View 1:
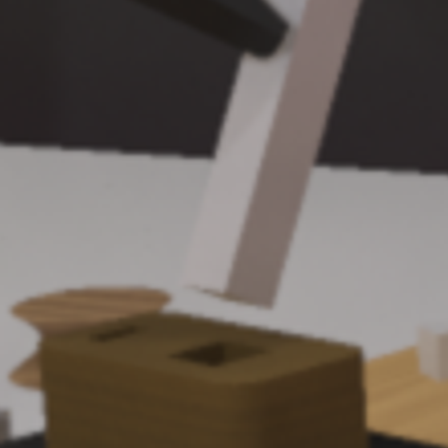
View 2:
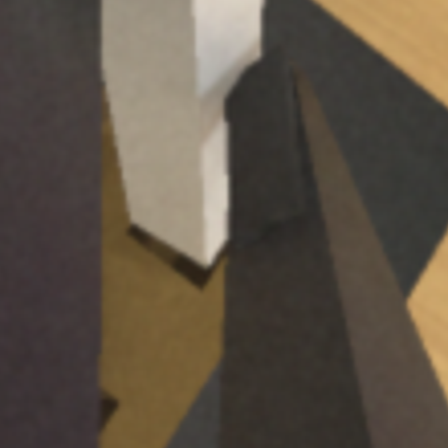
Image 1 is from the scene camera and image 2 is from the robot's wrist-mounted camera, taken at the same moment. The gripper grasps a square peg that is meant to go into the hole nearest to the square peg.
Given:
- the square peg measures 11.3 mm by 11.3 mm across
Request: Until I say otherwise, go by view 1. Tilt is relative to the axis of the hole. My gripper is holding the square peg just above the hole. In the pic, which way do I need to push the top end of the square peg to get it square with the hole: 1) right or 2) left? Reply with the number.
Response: 2
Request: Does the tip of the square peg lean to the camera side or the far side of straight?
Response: It leans to the camera side, by 16.2°.
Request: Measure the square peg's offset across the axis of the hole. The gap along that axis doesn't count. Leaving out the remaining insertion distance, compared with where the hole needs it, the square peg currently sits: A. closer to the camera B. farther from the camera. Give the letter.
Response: B
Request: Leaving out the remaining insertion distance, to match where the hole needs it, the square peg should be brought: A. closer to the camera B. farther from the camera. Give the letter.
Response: A
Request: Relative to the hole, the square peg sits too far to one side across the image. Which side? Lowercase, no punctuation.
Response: right
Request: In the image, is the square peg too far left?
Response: No
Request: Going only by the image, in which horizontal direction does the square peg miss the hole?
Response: Rightward
